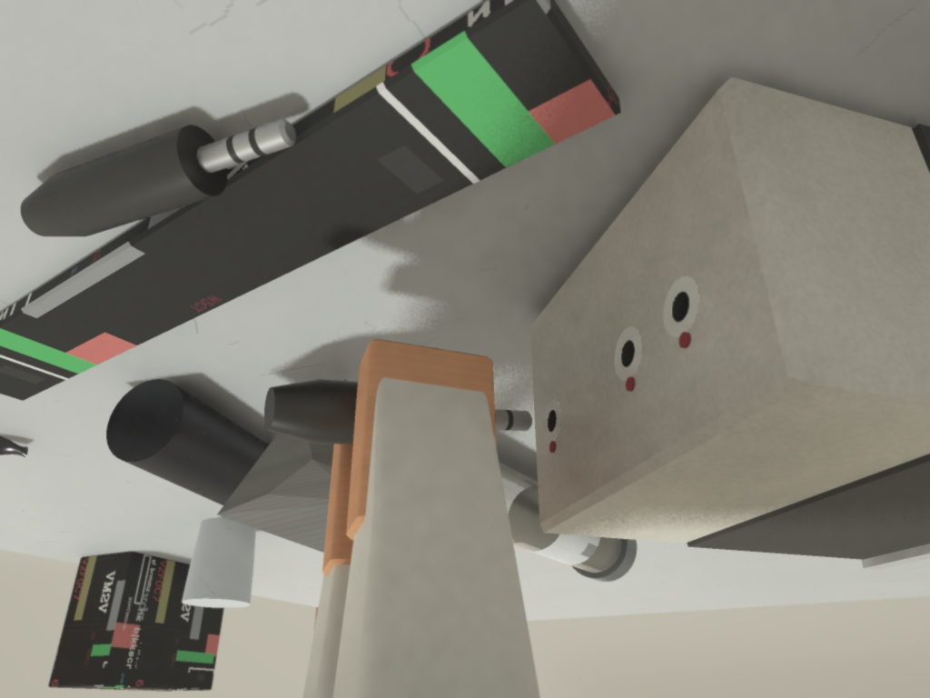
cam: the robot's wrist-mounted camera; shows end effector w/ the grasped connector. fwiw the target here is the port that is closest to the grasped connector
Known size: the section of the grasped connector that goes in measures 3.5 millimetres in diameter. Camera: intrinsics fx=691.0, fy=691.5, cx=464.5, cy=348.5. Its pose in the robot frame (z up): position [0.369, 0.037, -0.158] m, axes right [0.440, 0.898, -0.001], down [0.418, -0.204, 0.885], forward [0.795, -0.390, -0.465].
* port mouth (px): (552, 420)
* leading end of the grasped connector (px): (528, 421)
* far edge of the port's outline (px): (547, 420)
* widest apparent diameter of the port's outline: 22 px
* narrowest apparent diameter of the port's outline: 9 px
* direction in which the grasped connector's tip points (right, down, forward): [0.87, 0.09, 0.48]
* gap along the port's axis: 3.6 mm
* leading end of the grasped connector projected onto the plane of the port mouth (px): (547, 423)
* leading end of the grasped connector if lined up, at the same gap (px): (532, 418)
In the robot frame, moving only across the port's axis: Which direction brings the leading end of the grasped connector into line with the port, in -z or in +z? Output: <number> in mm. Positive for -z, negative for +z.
-0.3
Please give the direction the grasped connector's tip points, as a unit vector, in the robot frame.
[0.80, 0.58, -0.14]
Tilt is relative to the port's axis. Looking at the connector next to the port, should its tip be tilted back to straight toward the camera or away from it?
Its tip should be tilted back toward the camera.
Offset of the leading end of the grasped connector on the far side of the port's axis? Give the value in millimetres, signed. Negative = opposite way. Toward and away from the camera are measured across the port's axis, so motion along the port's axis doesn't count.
+2.0
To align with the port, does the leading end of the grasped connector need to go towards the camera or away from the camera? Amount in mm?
towards, 2.0 mm
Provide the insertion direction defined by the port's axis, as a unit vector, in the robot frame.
[0.69, 0.73, 0.00]
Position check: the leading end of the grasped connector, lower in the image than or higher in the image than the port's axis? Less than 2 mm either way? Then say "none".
none
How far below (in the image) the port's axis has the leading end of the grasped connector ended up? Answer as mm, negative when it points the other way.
+0.5
